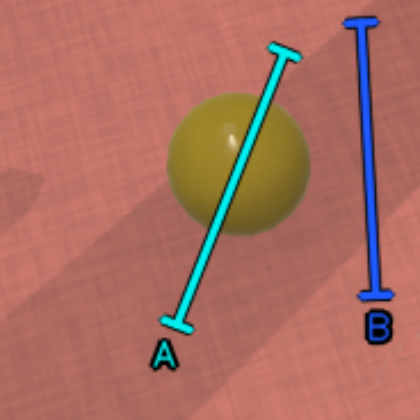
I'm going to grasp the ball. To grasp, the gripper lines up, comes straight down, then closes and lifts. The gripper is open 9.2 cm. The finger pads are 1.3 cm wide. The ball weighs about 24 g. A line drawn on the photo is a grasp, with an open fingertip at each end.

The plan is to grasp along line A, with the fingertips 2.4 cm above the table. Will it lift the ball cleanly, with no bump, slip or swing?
Yes.
